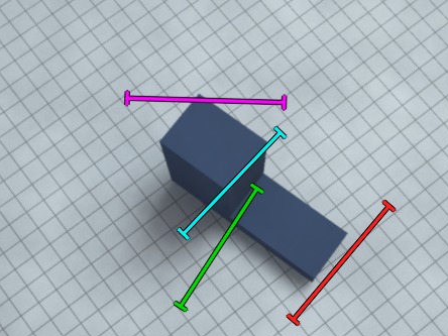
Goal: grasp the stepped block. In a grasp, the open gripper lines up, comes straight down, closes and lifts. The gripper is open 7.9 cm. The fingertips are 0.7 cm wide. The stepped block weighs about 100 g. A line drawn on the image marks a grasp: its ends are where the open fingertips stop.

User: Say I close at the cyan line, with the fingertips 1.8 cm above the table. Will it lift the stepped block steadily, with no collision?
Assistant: Yes.
